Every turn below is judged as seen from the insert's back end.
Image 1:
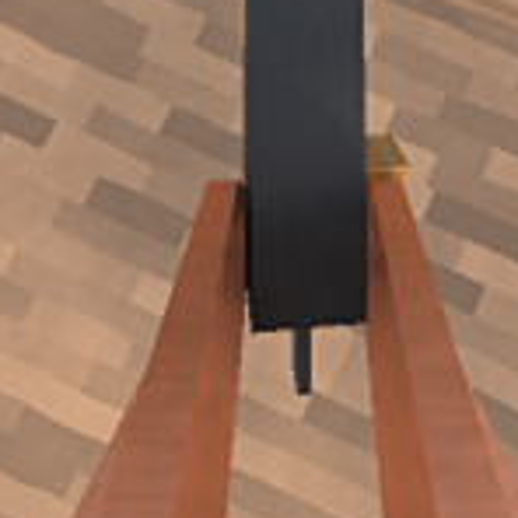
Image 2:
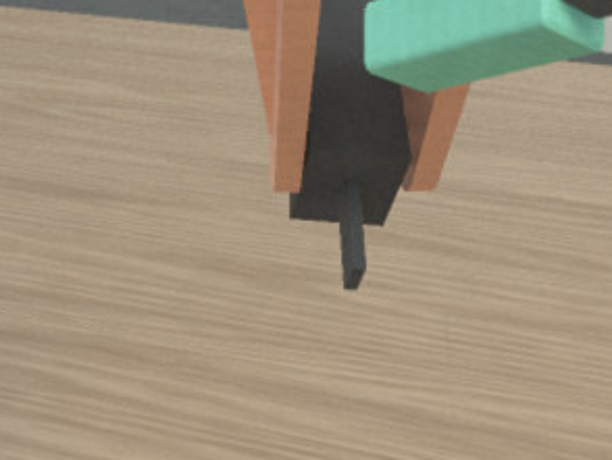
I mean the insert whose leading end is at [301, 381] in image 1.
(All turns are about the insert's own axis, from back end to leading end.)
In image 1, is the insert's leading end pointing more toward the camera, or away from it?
Away
